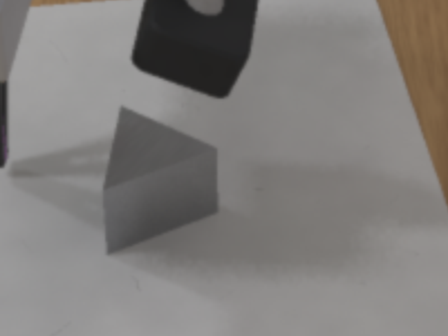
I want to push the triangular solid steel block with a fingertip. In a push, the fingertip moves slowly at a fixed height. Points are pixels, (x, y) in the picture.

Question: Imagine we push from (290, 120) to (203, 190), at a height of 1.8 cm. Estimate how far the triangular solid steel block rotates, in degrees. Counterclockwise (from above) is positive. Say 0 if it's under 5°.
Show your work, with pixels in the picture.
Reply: In the picture, it goes mostly left.
The center of mass is at (148, 180).
The push's line passes below the center of mass.
Pushing left, below the center of mass, turns it clockwise.
Answer: -21
